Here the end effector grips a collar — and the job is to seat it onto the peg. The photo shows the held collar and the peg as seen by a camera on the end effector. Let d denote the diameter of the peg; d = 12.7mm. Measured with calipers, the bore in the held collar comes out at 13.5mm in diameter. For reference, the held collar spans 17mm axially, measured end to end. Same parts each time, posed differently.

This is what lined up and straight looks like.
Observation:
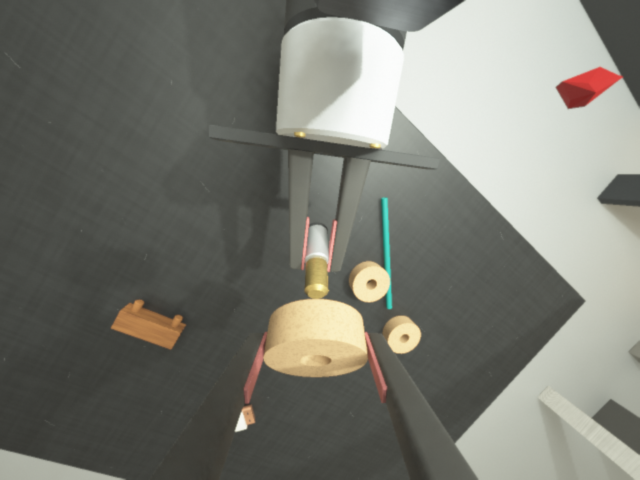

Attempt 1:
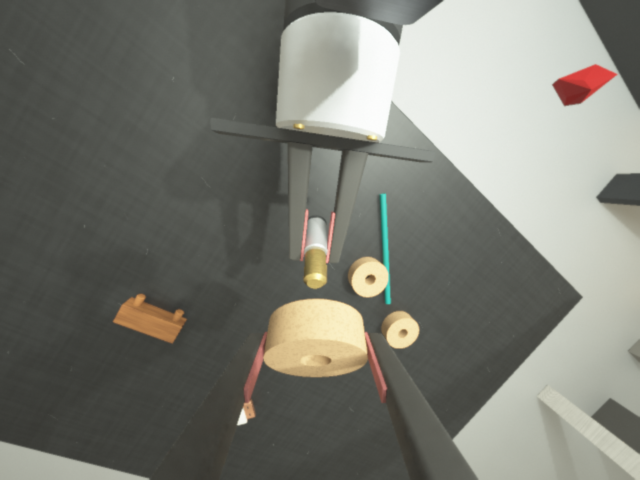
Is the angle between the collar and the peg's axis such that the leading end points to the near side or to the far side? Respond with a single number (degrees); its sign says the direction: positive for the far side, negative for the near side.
0.0
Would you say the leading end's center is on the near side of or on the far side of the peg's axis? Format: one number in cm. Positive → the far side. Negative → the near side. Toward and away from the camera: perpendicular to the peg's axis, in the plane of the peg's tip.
0.1
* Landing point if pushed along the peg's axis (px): [316, 285]

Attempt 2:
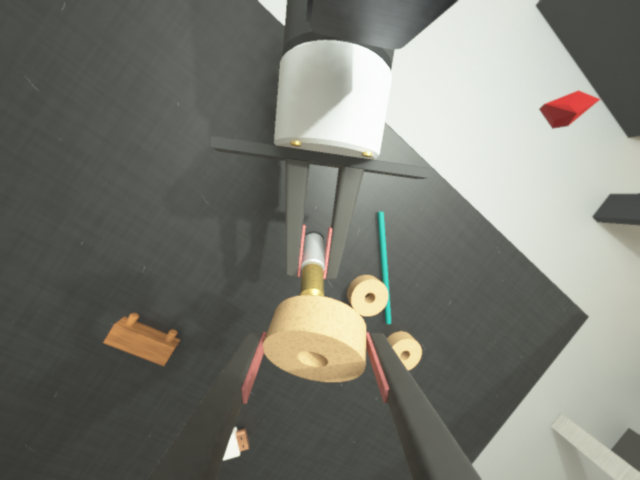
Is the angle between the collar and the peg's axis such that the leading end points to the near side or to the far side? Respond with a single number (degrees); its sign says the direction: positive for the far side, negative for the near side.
0.1
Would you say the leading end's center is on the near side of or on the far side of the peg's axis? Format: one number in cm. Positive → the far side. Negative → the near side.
0.0
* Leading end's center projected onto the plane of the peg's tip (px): [319, 299]

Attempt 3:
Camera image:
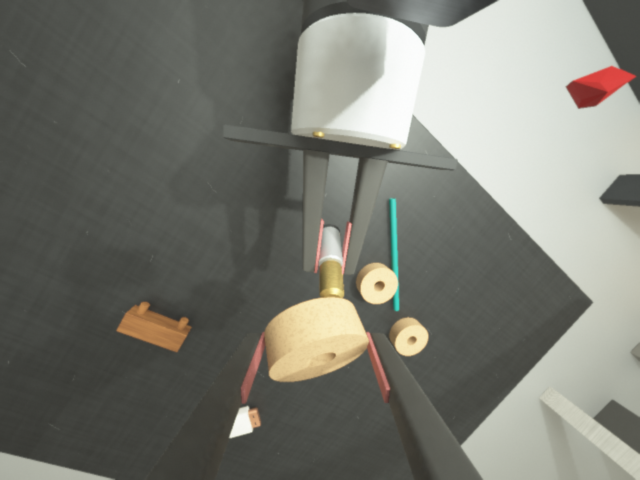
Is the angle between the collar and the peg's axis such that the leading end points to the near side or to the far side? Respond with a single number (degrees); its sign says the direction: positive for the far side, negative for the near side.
-1.1
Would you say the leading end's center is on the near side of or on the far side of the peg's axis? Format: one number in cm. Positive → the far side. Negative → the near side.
0.1
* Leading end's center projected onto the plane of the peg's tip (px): [311, 299]

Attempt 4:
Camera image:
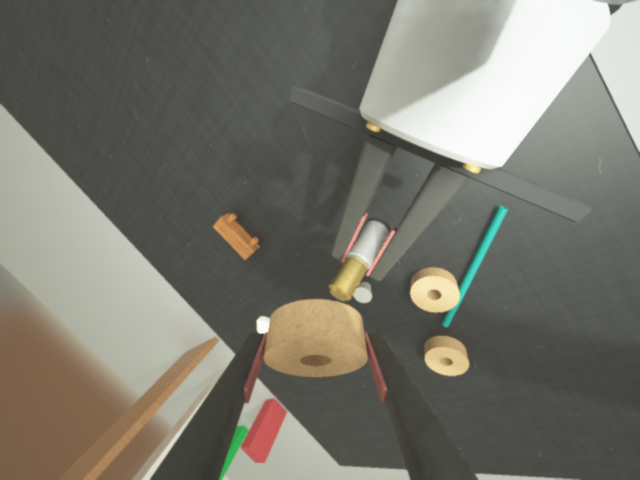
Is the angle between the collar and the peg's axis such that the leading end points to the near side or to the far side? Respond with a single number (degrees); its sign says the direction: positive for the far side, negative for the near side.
20.2
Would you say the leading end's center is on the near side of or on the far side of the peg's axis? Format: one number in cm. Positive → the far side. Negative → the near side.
0.0
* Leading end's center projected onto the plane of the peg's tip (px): [334, 293]

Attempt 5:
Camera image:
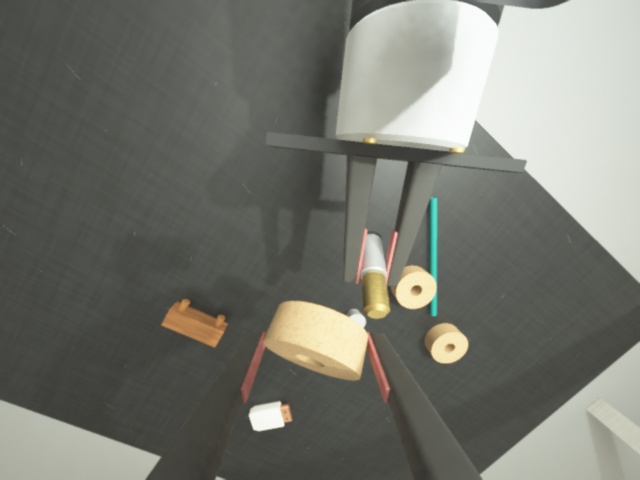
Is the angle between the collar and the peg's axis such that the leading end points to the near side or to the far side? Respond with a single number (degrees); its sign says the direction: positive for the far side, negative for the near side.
-4.6
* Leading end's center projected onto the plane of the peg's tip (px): [322, 311]

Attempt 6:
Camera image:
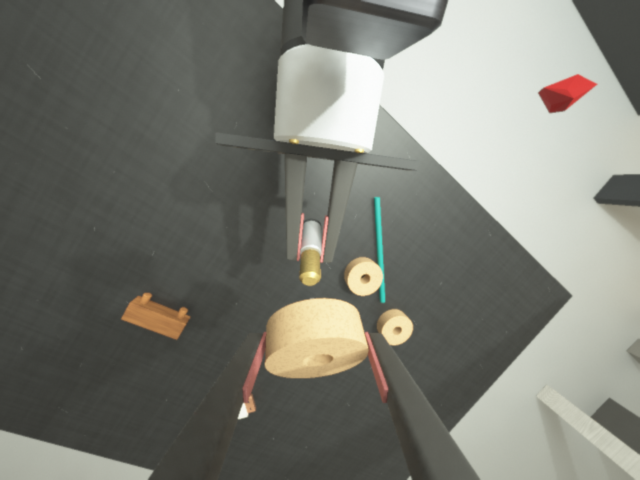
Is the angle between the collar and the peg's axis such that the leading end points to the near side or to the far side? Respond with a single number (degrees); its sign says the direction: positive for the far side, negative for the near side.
0.3
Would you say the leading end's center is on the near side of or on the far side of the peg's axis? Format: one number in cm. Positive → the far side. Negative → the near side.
-0.8
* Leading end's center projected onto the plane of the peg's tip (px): [314, 272]

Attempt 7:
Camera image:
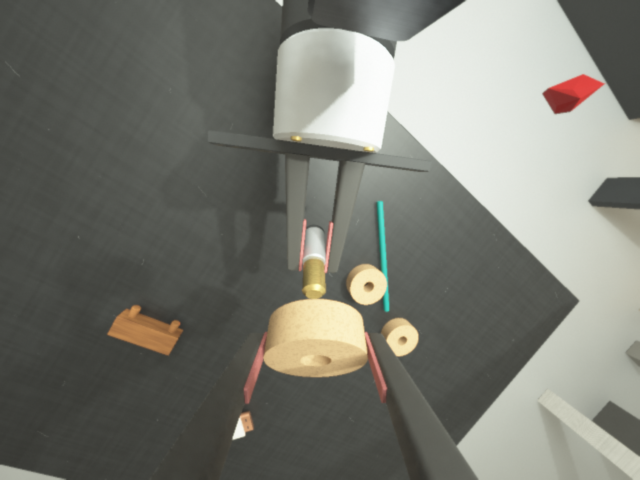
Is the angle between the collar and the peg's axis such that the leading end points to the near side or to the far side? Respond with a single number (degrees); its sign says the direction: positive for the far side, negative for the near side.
-1.4
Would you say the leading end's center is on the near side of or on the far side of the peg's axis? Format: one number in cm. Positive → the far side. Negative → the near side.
-0.1
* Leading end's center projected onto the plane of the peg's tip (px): [315, 292]
